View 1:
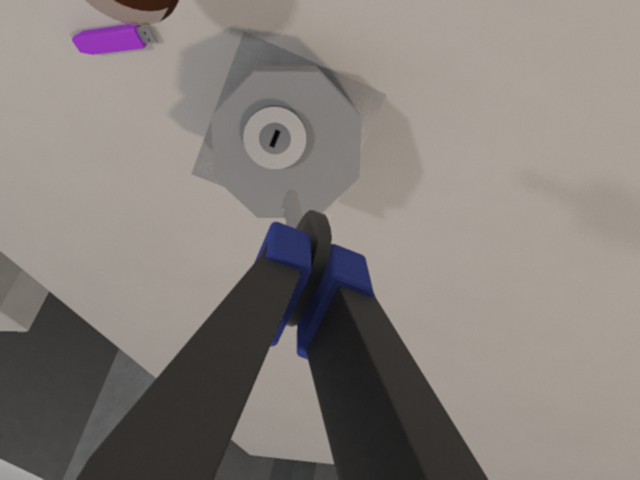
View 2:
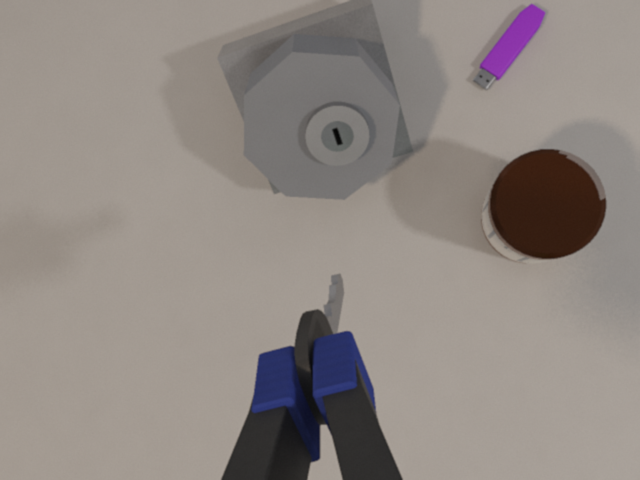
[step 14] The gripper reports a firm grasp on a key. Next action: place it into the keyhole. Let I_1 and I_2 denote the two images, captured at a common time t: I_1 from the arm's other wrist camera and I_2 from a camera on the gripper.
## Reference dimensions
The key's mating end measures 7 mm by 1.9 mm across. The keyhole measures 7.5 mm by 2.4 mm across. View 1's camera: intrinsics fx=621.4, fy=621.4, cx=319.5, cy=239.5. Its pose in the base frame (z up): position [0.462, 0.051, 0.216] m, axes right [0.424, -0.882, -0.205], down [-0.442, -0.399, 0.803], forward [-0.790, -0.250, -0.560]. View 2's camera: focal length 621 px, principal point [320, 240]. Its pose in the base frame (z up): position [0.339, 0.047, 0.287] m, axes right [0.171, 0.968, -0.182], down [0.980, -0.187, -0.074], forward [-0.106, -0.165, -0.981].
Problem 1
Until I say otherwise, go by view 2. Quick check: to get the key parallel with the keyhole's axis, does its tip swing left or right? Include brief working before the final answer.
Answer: Tip at [338, 277]
30 mm back along its center line: [325, 344]
If it were straight, that would be at [343, 349]
The difference has a component of 17.4 px left
At about 4.22 px/mm, that's 17.4 / 4.22 = 4.1 mm
Its tail end leans asin(4.1 / 30) = 8° that way, so its tip points right
Answer: left
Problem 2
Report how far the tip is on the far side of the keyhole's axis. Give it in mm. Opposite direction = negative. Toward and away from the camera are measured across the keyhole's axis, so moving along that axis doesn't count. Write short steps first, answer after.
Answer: Tip at [338, 277], keyhole at [337, 136]
Gap along the axis ≈ 90.1 mm
Pushed straight in, it lands at [329, 148]
Its miss has a component of 11.3 px to the far side
Scale that way ≈ 2.33 px/mm
Offset = 11.3 / 2.33 = 4.8 mm
Answer: 4.8
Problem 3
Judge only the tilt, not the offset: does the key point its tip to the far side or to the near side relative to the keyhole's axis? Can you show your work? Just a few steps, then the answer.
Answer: Tip at [338, 277]
30 mm back along its center line: [325, 344]
If it were straight, that would be at [343, 349]
The difference has a component of 5.3 px to the near side
At about 3.21 px/mm, that's 5.3 / 3.21 = 1.7 mm
Its tail end leans asin(1.7 / 30) = 3° that way, so its tip points to the far side
Answer: far side
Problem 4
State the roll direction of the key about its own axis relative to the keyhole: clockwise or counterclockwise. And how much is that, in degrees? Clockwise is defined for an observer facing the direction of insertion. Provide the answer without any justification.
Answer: 0°
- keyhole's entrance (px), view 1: [274, 138]
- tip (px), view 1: [287, 197]
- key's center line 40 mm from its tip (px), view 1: [301, 272]
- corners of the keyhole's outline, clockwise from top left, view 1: [275, 129], [281, 131], [274, 148], [268, 145]
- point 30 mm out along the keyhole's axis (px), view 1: [272, 154]
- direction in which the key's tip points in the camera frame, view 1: [-0.12, -0.46, 0.88]
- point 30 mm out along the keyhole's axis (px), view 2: [340, 168]
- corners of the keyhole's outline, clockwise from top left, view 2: [331, 129], [337, 127], [343, 143], [337, 145]
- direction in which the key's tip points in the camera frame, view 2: [0.13, -0.48, 0.87]
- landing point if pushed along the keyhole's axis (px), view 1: [288, 134]
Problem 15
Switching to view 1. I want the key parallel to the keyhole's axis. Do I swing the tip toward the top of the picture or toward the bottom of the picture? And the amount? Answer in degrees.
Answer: down, 7°
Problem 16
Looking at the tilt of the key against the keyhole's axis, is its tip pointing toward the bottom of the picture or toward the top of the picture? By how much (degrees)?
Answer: up, 7°
